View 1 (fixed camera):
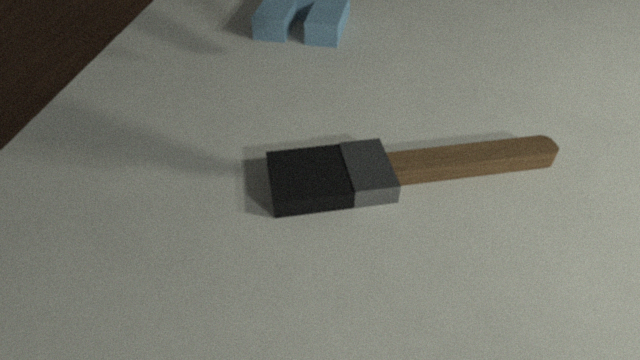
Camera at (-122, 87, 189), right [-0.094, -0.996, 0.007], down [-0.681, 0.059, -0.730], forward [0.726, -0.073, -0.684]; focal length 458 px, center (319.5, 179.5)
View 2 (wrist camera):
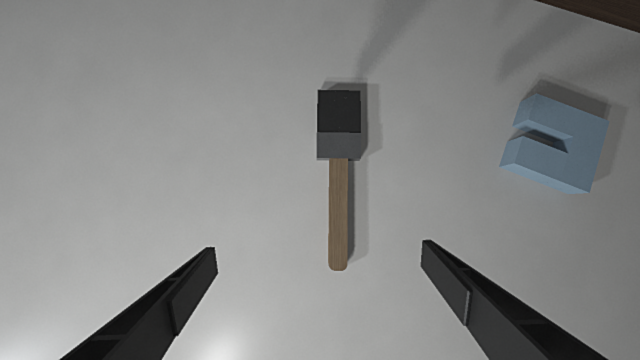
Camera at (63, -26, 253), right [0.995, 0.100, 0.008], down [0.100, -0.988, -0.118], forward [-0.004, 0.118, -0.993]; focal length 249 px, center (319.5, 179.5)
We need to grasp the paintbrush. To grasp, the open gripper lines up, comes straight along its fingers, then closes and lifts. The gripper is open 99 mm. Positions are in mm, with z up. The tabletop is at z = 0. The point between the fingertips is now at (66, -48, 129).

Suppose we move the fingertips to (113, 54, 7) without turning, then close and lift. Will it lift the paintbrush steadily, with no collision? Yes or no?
No

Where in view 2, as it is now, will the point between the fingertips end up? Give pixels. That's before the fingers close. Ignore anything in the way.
(375, 135)

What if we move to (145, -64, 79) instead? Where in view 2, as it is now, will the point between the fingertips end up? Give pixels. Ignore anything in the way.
(433, 277)

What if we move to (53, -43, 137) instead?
(291, 245)

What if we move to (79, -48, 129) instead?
(346, 259)

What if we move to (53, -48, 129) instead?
(292, 253)
